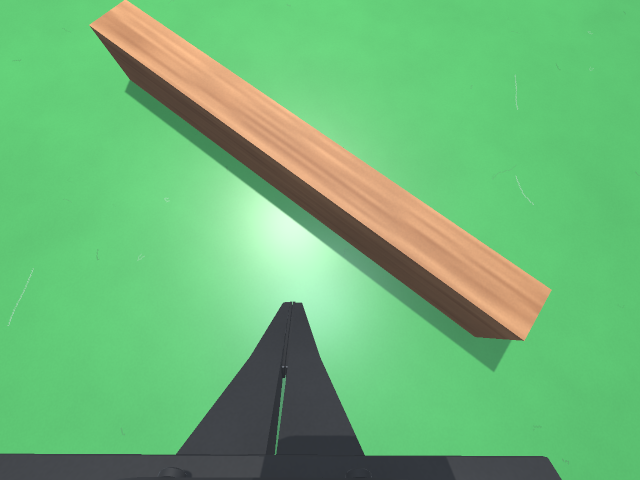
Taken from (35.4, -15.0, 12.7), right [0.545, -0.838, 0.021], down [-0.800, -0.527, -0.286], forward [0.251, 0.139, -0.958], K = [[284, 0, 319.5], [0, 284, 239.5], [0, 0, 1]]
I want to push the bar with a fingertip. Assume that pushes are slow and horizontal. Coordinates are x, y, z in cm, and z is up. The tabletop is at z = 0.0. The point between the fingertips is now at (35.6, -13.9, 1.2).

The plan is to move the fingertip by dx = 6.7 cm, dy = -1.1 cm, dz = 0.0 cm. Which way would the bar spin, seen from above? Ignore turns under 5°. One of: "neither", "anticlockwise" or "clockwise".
anticlockwise
